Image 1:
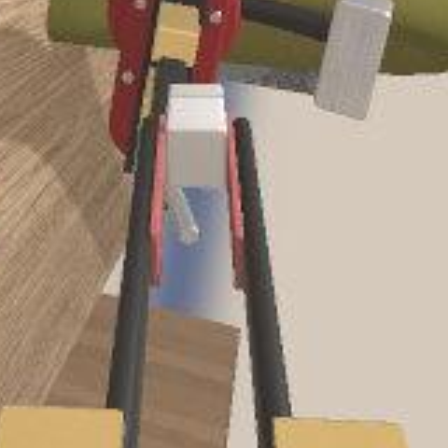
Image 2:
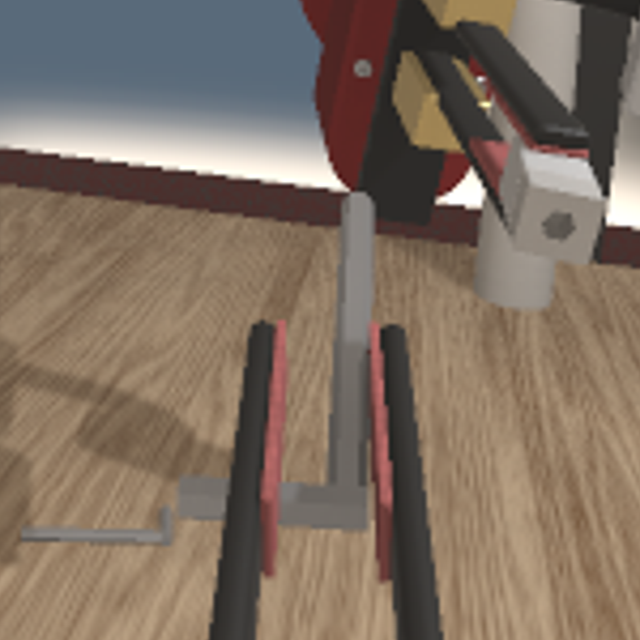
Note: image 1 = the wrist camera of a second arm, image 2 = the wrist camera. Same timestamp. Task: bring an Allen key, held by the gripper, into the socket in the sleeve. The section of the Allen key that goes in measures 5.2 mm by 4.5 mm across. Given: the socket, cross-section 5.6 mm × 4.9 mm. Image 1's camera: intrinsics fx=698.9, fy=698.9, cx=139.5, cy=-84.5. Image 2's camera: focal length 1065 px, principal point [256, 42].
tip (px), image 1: [189, 236]
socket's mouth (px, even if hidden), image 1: [195, 110]
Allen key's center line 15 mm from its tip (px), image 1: [176, 201]
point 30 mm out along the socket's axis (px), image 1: [195, 67]
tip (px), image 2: [357, 202]
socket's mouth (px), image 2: [558, 225]
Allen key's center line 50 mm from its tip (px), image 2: [348, 462]
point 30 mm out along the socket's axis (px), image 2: [591, 323]
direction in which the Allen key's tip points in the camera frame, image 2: [0.11, -0.50, 0.86]
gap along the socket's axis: 4.0 mm
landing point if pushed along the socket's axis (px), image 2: [358, 192]
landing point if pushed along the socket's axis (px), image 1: [189, 245]
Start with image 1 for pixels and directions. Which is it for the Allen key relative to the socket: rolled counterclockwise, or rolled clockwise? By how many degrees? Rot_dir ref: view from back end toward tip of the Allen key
Hard to tell from this view: probably between 1 deg clockwise and 29 deg counterclockwise. I'd look again from closer, or from another side.
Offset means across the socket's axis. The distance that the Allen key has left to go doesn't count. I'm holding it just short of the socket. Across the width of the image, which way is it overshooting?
To the left.
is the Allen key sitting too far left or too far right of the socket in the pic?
too far left
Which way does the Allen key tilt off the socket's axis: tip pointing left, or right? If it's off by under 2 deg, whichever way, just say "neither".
right
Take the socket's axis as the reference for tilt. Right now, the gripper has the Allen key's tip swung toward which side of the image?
Right
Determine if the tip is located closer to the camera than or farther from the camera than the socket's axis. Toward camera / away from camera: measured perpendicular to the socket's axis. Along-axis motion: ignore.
farther
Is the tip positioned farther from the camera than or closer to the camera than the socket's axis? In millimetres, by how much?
farther, 32.8 mm
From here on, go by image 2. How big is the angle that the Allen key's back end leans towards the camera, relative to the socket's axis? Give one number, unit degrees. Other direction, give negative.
-14
